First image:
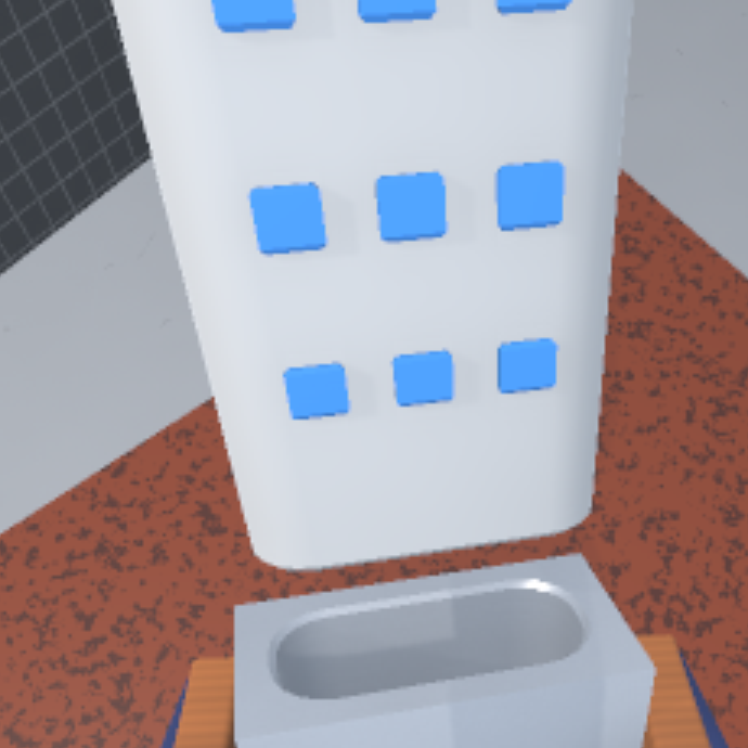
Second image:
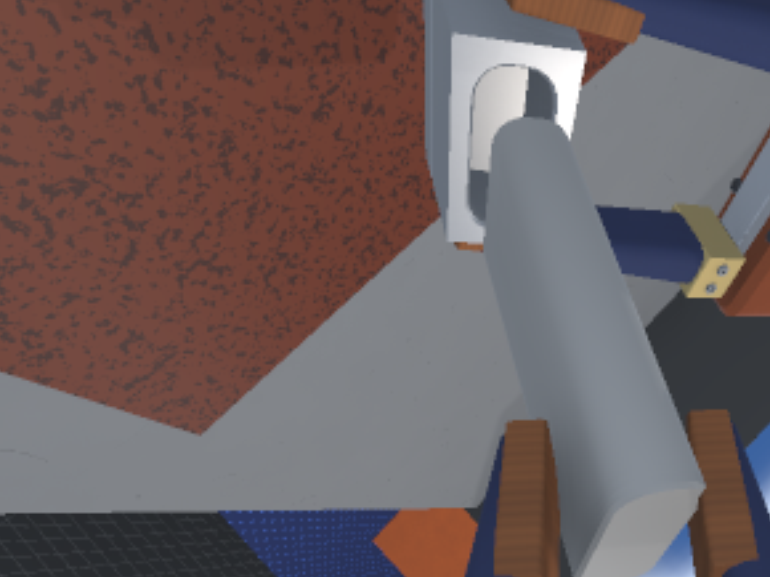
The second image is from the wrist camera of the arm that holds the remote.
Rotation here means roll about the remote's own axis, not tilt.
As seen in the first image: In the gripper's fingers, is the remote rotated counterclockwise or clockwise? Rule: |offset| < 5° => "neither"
Clockwise

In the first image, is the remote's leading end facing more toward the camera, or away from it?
Away
